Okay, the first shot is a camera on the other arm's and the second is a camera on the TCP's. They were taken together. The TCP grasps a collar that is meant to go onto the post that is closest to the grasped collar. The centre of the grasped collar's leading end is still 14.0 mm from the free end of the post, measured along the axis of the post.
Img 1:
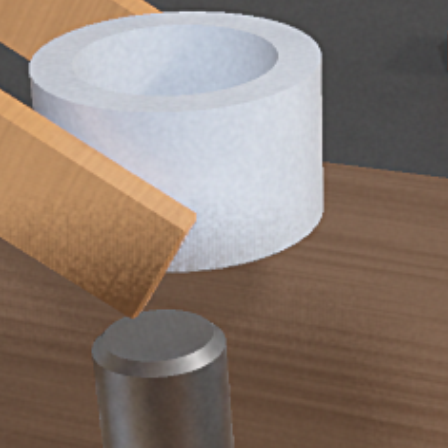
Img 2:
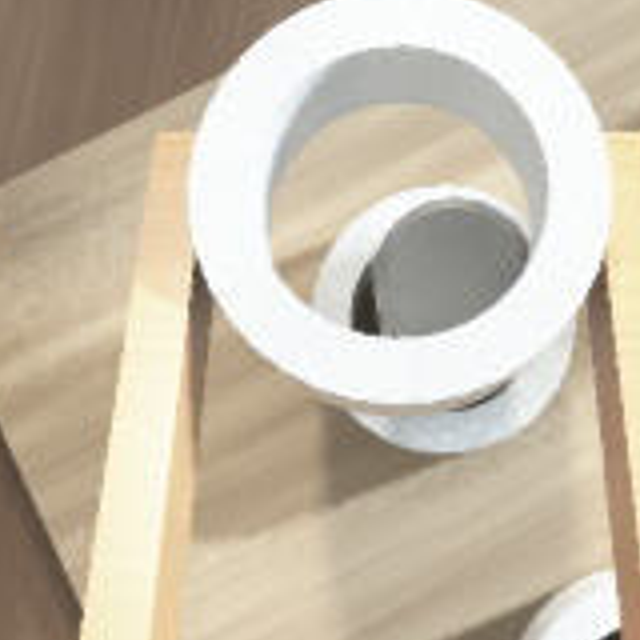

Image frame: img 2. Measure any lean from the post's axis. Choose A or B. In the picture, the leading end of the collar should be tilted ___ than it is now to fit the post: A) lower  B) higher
B
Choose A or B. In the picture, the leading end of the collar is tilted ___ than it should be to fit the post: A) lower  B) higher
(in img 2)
A
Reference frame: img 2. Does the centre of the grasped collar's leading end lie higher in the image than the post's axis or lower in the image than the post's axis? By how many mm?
2.7 mm higher
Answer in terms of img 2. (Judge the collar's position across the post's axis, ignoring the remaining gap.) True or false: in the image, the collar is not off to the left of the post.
False
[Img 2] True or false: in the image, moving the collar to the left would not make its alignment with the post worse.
False
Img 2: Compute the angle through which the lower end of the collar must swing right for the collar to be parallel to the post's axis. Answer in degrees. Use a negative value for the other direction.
0
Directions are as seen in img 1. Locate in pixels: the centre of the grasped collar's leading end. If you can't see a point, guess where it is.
[183, 212]
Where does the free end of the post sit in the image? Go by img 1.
[157, 334]
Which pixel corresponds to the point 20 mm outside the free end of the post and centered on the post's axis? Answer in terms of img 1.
[143, 183]
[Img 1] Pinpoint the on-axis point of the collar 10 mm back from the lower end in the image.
[179, 134]
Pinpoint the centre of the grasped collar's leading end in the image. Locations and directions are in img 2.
[399, 229]
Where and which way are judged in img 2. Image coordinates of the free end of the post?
[456, 276]
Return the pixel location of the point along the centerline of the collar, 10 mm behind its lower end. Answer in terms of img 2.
[399, 209]
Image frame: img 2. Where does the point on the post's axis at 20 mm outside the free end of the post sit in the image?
[464, 250]
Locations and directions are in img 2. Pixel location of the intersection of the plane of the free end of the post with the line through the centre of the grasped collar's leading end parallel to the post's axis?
[399, 249]
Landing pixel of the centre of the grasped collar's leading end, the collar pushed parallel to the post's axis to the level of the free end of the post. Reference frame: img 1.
[192, 315]
